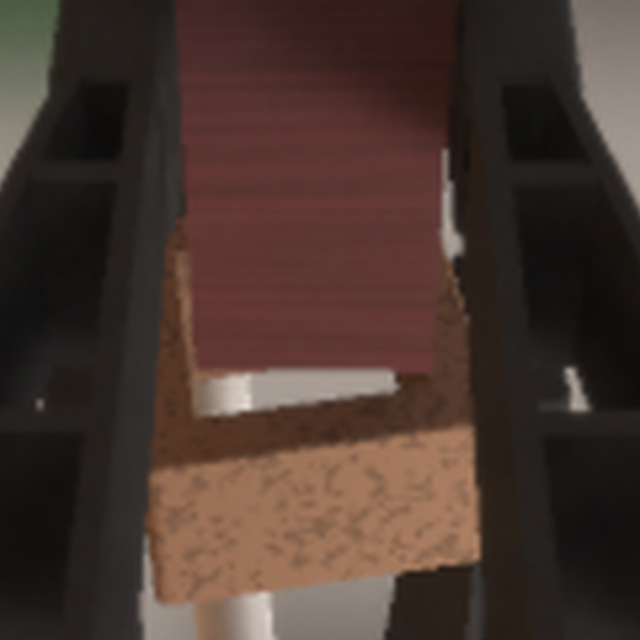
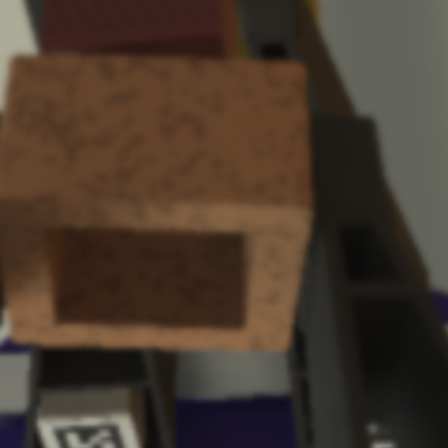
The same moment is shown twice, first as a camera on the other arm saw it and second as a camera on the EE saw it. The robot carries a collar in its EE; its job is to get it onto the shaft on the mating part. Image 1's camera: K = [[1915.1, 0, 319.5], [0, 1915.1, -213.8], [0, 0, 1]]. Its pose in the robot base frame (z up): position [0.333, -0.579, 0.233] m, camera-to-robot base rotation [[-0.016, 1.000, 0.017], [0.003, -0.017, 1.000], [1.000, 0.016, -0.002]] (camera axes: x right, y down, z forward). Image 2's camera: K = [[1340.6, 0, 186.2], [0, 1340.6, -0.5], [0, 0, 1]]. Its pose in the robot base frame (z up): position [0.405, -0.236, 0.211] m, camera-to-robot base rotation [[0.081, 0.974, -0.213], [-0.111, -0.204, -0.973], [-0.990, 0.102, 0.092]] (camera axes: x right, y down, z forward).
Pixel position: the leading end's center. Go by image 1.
(296, 316)

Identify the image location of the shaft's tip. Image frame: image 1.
(314, 277)

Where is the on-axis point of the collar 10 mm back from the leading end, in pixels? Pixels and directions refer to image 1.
(299, 389)

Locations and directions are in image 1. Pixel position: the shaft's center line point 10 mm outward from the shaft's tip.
(313, 344)

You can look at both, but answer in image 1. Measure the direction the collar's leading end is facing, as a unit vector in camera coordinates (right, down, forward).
[-0.03, -0.87, -0.49]

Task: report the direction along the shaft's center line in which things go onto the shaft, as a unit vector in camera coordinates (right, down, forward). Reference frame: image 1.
[0.01, -0.81, -0.59]

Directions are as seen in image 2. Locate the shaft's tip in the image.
(144, 104)

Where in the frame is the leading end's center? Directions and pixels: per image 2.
(156, 140)

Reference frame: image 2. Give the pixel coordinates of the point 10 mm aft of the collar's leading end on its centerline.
(153, 213)

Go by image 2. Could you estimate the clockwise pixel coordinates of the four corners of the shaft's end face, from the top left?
(39, 50), (222, 33), (240, 154), (73, 167)

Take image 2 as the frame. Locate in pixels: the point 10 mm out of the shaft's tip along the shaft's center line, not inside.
(141, 167)

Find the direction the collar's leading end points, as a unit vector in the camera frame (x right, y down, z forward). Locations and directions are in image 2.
[0.02, -0.76, 0.65]

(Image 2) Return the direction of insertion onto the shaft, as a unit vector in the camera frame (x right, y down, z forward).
[0.00, -0.68, 0.73]

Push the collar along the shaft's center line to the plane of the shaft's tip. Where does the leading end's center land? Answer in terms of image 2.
(157, 99)

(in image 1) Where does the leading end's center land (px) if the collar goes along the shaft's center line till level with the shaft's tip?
(296, 271)

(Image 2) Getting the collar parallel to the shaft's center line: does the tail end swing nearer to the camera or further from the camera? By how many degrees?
7° nearer

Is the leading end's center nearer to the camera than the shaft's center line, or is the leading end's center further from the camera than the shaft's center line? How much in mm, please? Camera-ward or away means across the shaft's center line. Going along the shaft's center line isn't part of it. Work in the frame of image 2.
0.9 mm nearer

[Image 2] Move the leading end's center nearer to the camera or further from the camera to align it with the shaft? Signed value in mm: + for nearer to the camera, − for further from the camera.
-0.9

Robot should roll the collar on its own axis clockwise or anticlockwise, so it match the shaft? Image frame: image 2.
anticlockwise

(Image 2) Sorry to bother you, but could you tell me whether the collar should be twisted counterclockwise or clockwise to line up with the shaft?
Counterclockwise

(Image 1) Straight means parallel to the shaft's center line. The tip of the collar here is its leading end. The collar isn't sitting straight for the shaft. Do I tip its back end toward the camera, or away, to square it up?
Away

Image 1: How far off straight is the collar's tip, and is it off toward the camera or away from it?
7°, away from the camera
